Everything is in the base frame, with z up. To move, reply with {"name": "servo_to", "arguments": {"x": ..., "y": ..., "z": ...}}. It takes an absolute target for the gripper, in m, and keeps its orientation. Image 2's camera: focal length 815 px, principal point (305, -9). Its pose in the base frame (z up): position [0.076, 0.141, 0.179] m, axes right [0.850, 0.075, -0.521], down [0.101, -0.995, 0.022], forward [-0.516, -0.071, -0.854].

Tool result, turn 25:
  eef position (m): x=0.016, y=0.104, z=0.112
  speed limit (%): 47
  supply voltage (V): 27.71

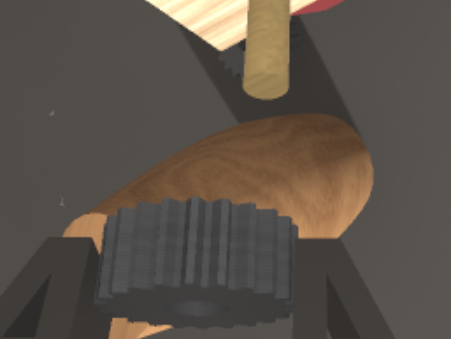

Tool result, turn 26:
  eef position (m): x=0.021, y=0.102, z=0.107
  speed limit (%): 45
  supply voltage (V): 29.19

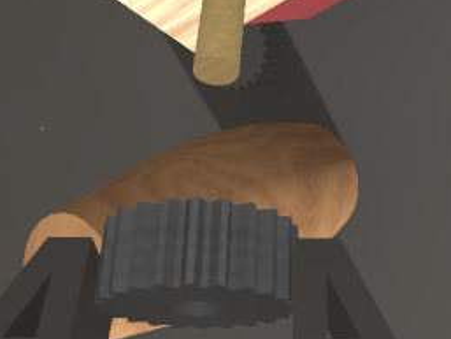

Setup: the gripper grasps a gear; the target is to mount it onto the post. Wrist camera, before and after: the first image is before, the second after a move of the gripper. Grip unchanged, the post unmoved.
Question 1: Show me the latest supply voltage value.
29.19 V
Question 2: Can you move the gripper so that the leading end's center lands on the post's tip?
{"name": "servo_to", "arguments": {"x": 0.013, "y": 0.118, "z": 0.095}}
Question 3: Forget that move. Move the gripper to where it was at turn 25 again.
{"name": "servo_to", "arguments": {"x": 0.016, "y": 0.104, "z": 0.112}}
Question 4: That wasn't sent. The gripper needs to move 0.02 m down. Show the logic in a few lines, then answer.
Now at x=0.021, y=0.102, z=0.107
Move by x=0.000, y=0.000, z=-0.020
x: 0.021 + 0.000 = 0.021
y: 0.102 + 0.000 = 0.102
z: 0.107 - 0.020 = 0.087
Final answer: {"name": "servo_to", "arguments": {"x": 0.021, "y": 0.102, "z": 0.087}}
